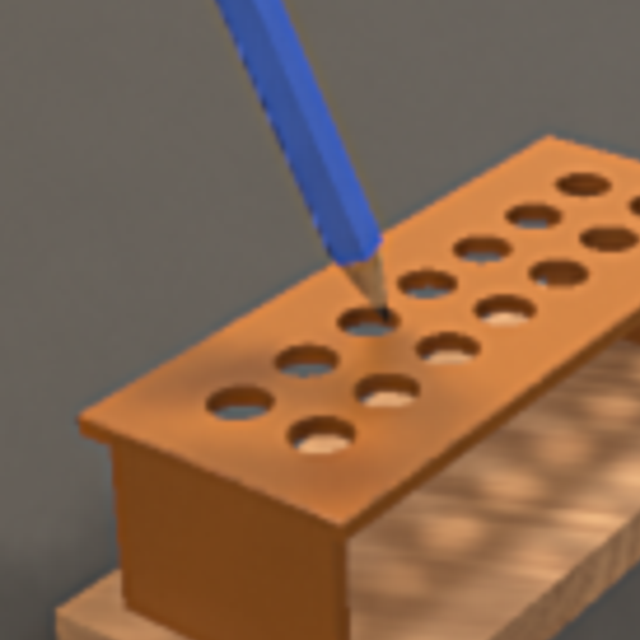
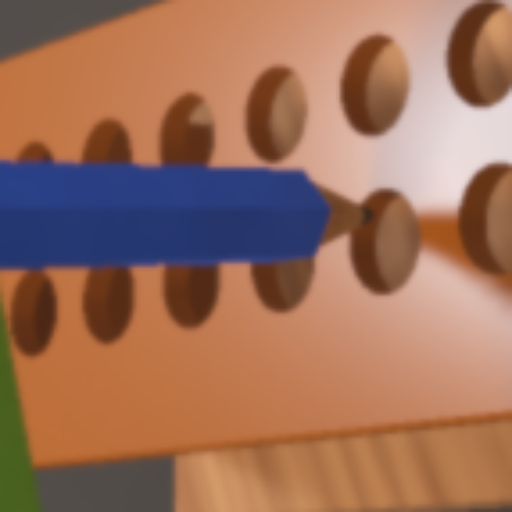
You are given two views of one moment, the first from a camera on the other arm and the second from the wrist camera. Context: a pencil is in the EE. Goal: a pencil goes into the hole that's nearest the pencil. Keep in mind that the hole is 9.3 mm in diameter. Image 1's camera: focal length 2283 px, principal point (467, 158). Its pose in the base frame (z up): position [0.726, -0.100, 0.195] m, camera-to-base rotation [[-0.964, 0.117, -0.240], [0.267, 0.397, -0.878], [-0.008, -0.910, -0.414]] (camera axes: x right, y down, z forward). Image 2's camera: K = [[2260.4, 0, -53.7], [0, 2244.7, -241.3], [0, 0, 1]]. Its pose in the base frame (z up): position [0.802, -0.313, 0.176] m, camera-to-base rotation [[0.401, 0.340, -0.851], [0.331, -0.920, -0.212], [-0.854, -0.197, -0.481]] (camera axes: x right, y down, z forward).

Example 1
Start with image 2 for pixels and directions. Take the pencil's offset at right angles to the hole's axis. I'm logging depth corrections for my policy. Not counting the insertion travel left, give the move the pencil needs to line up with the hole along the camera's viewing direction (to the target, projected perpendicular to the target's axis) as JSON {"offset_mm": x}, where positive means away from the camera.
{"offset_mm": -2}
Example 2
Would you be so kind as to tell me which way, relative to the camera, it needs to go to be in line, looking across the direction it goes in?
Toward the camera
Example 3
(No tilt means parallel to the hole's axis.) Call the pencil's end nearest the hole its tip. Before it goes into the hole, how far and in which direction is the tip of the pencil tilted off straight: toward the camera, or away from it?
20° away from the camera
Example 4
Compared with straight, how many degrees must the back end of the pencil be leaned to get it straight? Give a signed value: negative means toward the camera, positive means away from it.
+20°
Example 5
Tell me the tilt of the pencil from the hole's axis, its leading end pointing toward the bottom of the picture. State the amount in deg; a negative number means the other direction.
-4
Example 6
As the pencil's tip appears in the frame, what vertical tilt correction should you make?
Tip tilted down
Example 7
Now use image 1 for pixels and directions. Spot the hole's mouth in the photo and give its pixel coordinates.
(368, 321)
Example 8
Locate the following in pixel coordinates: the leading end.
(387, 320)
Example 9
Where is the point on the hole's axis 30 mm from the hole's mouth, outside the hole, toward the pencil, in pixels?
(363, 128)
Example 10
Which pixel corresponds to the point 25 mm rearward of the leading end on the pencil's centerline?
(328, 184)
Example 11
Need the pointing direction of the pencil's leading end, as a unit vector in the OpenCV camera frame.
[0.30, 0.78, 0.54]
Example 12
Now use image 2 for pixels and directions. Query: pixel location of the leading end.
(370, 215)
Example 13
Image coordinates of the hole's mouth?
(384, 241)
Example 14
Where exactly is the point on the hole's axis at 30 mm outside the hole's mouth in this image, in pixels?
(102, 207)
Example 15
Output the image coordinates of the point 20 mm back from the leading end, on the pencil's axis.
(248, 215)
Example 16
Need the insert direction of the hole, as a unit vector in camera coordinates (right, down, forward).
[0.85, 0.20, 0.48]
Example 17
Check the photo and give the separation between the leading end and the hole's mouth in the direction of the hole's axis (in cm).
0.0
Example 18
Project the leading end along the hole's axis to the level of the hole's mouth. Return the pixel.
(373, 215)
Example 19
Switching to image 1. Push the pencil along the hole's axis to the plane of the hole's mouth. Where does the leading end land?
(387, 322)
